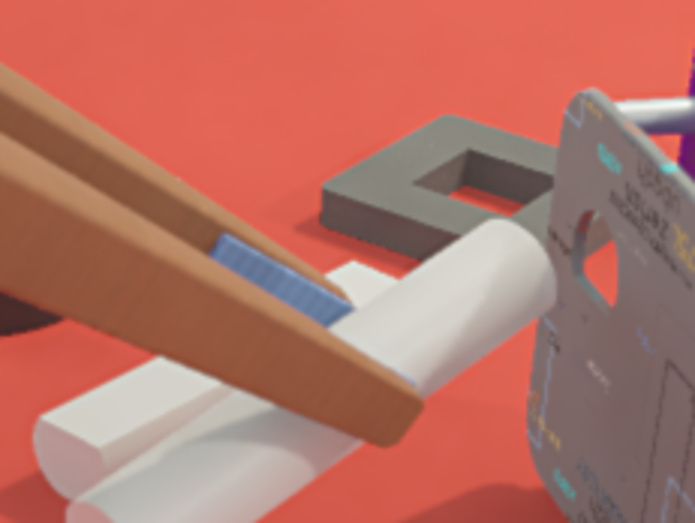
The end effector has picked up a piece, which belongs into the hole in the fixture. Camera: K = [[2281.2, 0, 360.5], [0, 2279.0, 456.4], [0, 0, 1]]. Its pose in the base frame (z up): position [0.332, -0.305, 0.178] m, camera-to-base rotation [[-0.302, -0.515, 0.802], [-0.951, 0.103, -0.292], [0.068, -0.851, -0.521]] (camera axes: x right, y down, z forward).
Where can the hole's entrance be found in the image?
(594, 266)
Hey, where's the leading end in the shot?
(515, 268)
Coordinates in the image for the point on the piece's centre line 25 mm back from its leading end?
(383, 360)
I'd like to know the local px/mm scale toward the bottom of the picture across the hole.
7.4
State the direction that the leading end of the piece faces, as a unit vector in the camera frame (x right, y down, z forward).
[0.70, -0.51, 0.51]
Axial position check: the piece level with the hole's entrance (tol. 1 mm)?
No
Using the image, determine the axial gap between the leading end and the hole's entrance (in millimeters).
13.1
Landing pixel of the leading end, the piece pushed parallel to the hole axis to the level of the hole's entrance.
(607, 260)
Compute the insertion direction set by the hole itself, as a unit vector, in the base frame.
[0.00, -1.00, 0.00]
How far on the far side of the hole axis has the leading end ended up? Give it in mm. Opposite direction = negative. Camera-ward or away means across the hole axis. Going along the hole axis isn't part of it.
-4.8
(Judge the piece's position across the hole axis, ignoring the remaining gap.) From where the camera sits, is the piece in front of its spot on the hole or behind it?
in front
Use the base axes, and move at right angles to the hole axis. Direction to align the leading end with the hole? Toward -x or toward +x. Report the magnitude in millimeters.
3.9 mm +x
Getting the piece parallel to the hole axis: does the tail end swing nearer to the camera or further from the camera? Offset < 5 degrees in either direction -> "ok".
Further
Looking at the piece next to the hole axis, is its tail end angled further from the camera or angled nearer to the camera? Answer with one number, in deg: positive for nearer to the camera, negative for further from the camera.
19
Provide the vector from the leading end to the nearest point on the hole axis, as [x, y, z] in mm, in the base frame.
[3.9, 0.0, -2.8]
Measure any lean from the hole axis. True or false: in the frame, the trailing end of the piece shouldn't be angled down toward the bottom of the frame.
True
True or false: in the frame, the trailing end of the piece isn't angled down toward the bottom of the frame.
False
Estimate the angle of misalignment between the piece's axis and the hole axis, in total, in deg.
30
